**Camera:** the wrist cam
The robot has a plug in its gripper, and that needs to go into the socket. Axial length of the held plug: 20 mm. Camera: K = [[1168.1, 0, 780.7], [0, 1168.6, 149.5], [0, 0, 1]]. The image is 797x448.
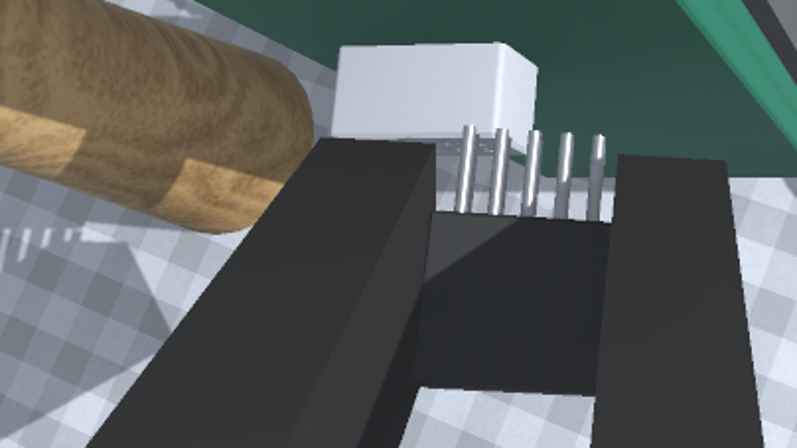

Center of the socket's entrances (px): [431, 147]
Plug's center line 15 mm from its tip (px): [517, 322]
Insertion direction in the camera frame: [0.03, -0.98, 0.21]
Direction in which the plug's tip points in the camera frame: [0.04, -0.97, 0.25]
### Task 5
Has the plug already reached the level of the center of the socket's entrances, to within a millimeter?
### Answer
Yes
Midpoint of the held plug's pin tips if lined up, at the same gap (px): [431, 150]
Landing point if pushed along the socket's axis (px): [536, 132]
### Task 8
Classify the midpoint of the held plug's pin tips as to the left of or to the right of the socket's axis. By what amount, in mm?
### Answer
Right, 8.4 mm
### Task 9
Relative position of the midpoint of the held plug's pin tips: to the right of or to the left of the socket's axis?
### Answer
Right
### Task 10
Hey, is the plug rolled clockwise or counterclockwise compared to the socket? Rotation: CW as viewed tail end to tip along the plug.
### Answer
Clockwise
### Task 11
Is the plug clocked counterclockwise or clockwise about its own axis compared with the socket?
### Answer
Clockwise
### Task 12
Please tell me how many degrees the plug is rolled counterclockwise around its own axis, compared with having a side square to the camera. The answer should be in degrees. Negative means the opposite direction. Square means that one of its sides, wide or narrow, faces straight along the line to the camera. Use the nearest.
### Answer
5
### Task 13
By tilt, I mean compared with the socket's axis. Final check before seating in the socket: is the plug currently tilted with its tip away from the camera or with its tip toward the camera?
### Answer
It is tilted with its tip 2° away from the camera.
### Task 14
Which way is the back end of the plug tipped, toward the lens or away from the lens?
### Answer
Toward the lens
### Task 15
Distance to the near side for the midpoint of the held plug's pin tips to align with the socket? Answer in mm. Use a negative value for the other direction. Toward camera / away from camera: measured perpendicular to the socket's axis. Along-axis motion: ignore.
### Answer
-9.9
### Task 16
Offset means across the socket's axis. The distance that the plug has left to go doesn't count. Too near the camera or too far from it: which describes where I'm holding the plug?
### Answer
Too near the camera.
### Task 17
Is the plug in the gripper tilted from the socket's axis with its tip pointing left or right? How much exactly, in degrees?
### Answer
Right, 1°
